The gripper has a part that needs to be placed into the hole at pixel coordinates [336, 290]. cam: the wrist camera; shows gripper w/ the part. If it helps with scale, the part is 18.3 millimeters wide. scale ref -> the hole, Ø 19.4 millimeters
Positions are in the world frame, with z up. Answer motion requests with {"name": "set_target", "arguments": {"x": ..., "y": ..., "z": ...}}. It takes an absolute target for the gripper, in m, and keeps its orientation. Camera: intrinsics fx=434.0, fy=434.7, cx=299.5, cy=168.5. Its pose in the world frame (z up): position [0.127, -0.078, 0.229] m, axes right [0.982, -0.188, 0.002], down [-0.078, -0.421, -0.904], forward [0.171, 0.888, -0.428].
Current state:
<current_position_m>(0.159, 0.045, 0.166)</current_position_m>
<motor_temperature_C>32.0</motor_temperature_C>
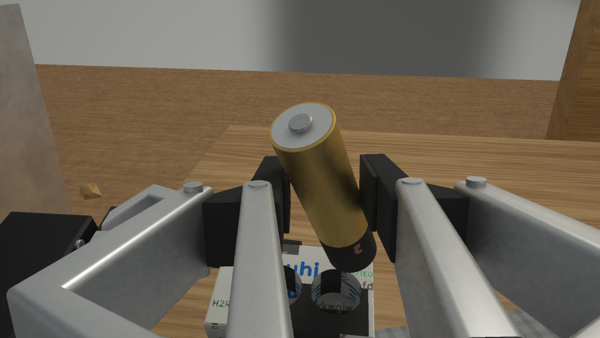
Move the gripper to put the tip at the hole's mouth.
{"name": "set_target", "arguments": {"x": 0.153, "y": 0.042, "z": 0.150}}

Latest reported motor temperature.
32.0 C
